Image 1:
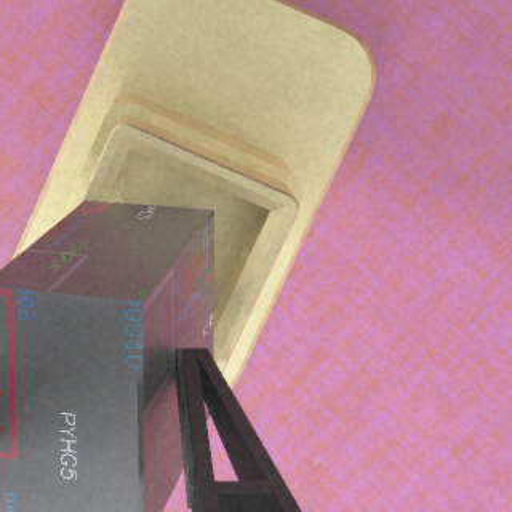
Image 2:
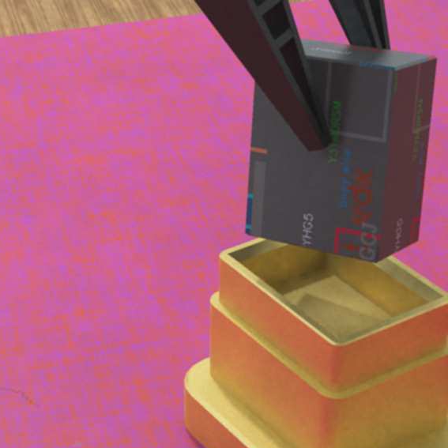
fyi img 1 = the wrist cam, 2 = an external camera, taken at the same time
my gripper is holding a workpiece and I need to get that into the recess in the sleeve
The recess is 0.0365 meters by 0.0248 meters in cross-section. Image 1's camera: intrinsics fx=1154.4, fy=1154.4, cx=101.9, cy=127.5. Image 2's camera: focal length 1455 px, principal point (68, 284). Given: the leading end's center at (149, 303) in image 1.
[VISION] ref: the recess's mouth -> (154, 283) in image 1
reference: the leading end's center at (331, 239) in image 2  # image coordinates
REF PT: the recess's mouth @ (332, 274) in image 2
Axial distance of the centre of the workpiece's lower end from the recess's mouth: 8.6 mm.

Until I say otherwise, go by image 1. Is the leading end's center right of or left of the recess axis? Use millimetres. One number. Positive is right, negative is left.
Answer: -0.6
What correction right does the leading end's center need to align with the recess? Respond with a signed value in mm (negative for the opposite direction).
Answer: 0.6
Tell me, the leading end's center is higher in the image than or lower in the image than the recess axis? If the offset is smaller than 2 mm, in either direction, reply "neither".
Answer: neither
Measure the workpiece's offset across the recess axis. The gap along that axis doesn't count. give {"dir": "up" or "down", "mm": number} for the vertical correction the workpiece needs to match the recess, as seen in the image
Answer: {"dir": "up", "mm": 1.2}
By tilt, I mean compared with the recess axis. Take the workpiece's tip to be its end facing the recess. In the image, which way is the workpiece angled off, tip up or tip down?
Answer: Tip up
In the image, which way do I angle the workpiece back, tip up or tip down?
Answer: Tip down
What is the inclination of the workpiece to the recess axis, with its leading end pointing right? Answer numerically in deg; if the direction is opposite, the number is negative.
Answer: 14.2
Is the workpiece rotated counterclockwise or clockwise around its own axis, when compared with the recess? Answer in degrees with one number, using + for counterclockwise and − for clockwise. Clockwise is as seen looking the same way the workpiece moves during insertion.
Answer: 23.2
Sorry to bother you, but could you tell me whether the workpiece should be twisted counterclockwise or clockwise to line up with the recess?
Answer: Clockwise
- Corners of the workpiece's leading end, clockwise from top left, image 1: (89, 202), (211, 212), (210, 404), (91, 389)
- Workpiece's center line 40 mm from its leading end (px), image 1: (65, 415)
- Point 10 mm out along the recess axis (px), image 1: (153, 298)
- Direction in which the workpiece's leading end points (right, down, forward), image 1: [0.30, -0.20, 0.93]
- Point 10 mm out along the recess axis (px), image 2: (335, 236)
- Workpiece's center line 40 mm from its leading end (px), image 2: (346, 58)
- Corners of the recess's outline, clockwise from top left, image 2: (239, 255), (325, 223), (430, 295), (340, 331)
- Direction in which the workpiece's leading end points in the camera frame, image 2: [-0.02, 0.95, 0.32]
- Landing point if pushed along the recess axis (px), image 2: (329, 271)
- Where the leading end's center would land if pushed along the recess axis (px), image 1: (150, 290)
